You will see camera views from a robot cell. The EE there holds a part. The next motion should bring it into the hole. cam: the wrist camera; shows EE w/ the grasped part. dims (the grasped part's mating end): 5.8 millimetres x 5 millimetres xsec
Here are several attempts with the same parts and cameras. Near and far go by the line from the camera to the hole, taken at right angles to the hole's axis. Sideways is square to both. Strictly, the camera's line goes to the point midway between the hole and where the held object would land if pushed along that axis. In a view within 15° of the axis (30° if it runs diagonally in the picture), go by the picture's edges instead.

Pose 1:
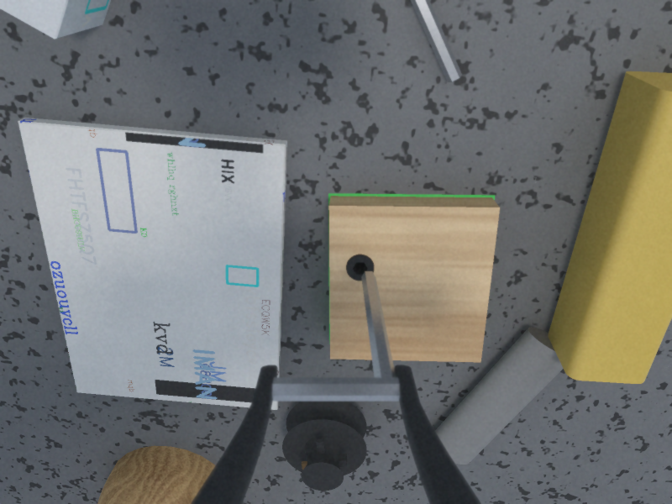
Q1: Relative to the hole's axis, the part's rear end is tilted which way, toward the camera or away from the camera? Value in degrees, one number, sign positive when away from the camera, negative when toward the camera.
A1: -5

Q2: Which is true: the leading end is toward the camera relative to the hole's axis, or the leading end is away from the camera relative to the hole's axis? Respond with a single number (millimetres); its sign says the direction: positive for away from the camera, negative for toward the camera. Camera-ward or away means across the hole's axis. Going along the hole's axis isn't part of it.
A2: -0.2

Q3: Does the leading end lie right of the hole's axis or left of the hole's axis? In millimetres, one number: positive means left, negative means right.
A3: -3.3

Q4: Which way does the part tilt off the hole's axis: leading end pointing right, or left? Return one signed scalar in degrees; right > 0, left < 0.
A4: -3

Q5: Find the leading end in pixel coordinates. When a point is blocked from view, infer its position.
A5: (368, 276)

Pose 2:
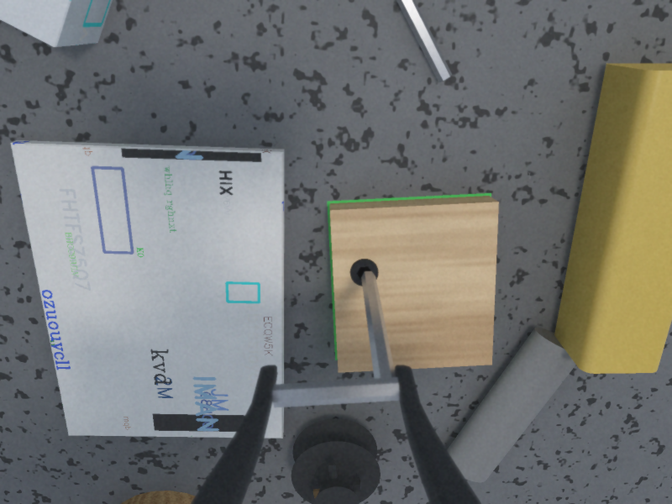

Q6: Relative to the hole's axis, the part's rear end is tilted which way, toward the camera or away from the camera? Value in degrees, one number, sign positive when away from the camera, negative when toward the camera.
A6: 1

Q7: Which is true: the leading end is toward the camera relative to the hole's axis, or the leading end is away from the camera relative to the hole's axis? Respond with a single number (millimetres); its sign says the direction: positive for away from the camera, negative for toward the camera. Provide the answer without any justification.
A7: -0.1

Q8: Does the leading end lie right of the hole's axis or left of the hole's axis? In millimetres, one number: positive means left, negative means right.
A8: -1.2

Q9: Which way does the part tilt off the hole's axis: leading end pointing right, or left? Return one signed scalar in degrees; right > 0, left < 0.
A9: 1

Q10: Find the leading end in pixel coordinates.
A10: (368, 276)

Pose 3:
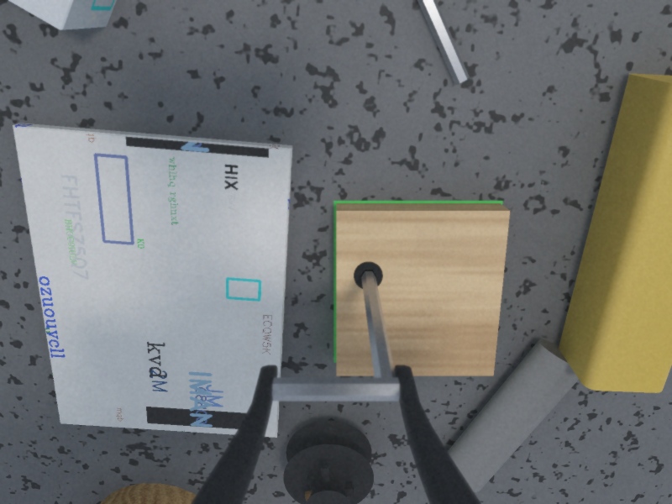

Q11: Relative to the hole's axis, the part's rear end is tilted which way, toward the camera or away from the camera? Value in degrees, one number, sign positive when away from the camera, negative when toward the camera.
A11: 0

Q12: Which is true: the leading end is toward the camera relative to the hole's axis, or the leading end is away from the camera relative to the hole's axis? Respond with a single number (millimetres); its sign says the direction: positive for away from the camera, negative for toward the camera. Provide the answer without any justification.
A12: 0.0

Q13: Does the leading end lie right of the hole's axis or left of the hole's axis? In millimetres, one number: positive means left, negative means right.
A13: 0.0

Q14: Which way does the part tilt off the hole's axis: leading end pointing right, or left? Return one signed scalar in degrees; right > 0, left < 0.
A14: 0

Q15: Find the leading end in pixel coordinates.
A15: (368, 276)

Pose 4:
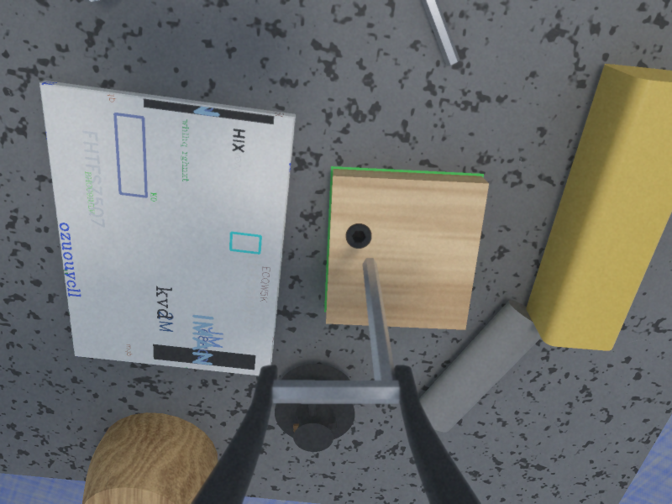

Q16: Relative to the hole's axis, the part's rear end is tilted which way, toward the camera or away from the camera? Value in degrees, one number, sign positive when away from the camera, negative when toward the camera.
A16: 0

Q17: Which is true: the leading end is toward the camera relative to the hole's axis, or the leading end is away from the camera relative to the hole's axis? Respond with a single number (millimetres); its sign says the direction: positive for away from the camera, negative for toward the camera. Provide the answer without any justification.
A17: 0.8

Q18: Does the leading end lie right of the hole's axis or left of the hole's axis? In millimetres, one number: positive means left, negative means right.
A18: -3.2

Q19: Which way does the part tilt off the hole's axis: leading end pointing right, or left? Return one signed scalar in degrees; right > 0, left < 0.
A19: 0

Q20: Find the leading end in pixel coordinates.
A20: (369, 263)

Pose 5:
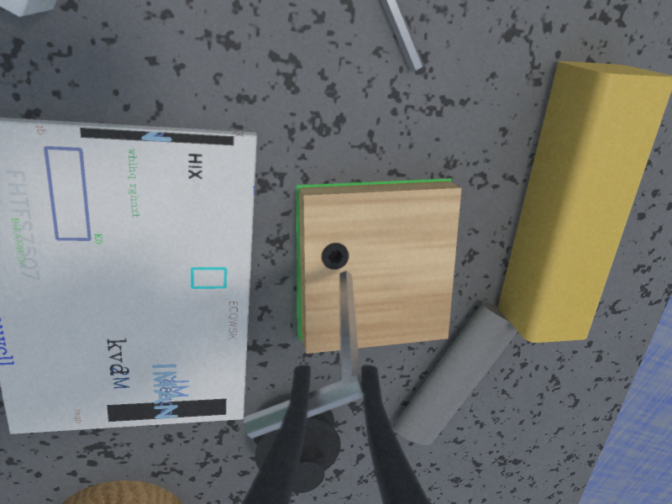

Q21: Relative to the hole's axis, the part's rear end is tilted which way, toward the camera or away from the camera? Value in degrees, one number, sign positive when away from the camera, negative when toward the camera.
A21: -8

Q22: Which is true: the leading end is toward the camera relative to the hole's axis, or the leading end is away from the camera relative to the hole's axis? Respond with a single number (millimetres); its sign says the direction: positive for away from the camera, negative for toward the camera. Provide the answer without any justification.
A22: 4.0

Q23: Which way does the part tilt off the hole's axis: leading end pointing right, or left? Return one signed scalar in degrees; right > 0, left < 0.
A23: 9

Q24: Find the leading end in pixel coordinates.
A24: (345, 276)

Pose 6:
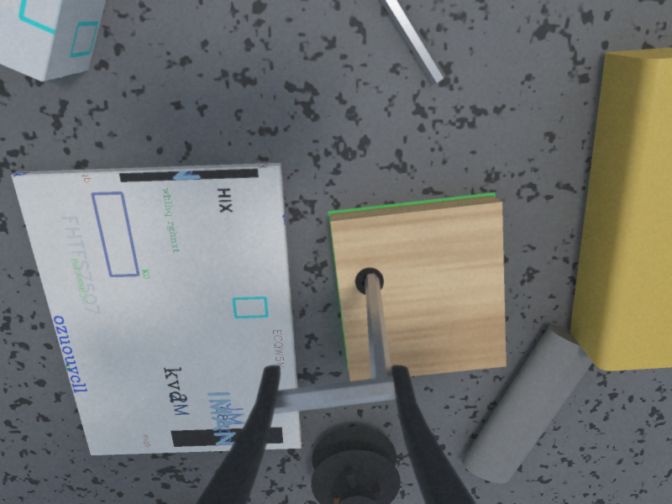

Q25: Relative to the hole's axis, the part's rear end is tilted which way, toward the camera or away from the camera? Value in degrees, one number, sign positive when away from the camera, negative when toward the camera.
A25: -1

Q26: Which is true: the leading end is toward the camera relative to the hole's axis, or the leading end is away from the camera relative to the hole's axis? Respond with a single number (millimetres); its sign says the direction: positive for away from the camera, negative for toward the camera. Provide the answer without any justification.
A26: -1.9

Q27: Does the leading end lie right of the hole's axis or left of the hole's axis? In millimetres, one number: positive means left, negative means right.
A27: -1.1

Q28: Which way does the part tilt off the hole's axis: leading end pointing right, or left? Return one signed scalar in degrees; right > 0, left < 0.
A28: 1

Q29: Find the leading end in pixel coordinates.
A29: (371, 279)
